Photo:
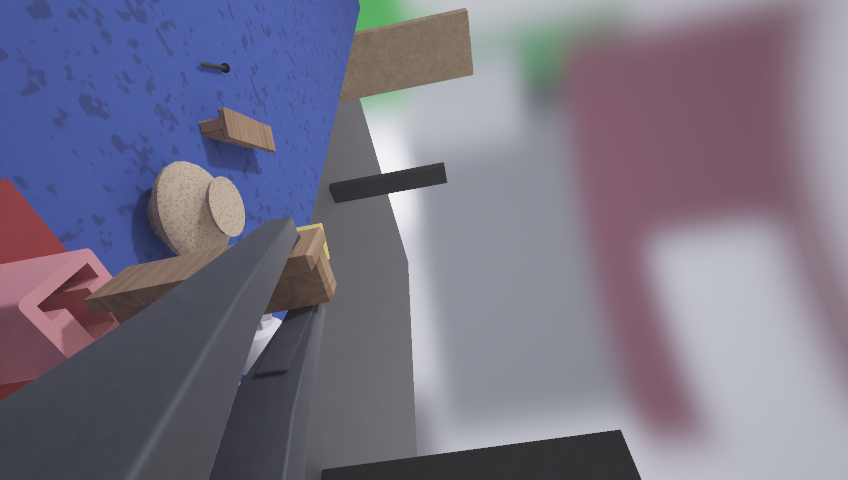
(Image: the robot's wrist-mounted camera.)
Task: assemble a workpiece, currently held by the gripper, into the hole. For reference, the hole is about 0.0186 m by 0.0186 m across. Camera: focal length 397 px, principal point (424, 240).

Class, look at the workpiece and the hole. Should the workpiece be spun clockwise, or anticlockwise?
anticlockwise

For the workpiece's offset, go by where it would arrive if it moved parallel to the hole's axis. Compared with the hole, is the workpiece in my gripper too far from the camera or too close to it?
It's too far from the camera.

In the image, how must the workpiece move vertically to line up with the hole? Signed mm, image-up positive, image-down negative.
+1.9 mm

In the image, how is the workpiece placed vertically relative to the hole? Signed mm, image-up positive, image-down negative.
-1.9 mm

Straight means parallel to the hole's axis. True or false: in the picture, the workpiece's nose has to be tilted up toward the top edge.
True
